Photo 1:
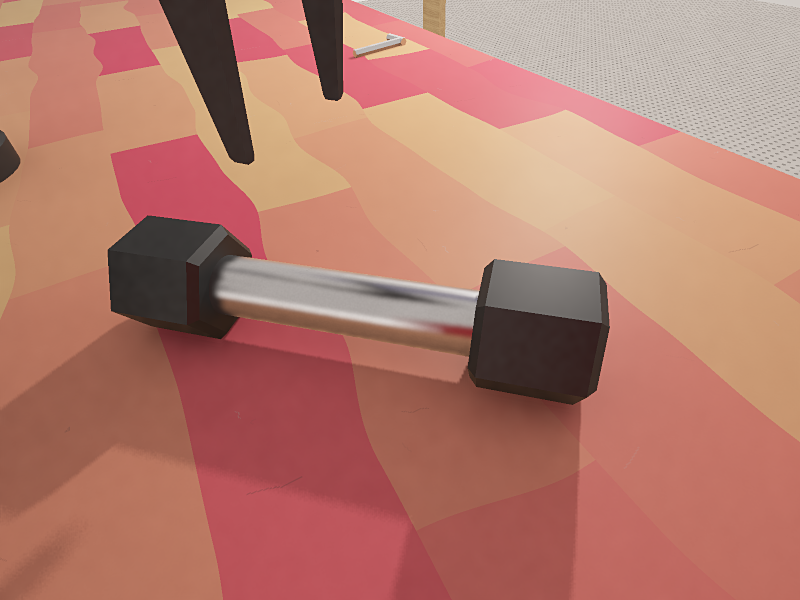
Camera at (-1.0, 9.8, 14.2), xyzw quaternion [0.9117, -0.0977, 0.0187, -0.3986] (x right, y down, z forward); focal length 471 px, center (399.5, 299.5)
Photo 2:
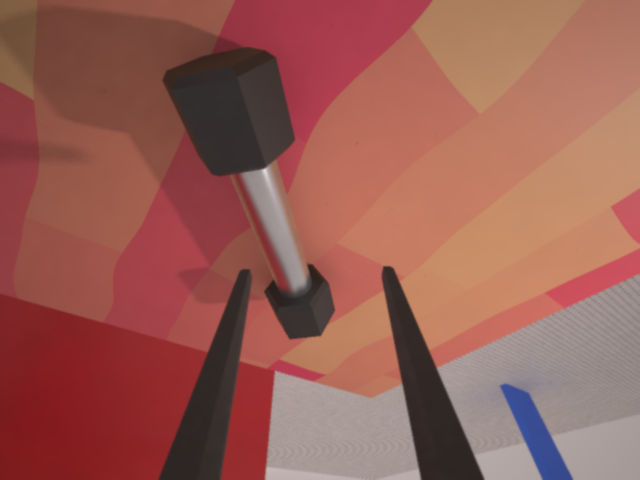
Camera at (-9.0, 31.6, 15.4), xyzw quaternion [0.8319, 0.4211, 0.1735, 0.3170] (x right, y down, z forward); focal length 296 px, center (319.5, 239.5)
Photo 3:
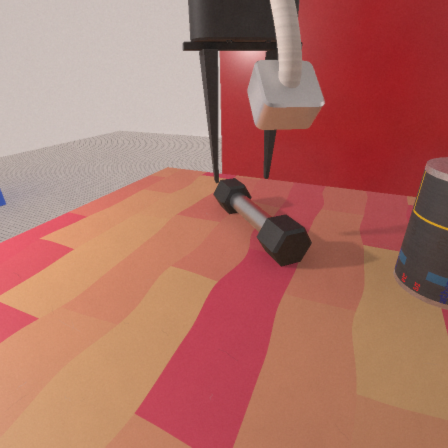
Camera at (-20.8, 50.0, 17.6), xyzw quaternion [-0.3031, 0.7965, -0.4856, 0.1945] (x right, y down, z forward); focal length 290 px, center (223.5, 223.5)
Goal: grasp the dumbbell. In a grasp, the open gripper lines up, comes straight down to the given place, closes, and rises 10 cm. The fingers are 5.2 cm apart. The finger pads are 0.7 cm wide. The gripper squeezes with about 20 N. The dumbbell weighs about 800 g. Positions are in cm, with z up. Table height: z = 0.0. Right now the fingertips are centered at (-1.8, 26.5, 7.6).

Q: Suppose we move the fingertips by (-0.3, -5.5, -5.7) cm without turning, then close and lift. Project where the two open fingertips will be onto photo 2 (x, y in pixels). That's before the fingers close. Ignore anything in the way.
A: (195, 235) and (281, 233)

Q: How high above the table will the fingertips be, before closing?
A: 1.8 cm

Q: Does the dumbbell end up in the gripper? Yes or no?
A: No

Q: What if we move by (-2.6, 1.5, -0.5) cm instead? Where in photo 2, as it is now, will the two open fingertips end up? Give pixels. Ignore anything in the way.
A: (229, 204) and (382, 202)

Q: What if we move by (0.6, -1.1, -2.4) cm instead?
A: (251, 250) and (359, 248)
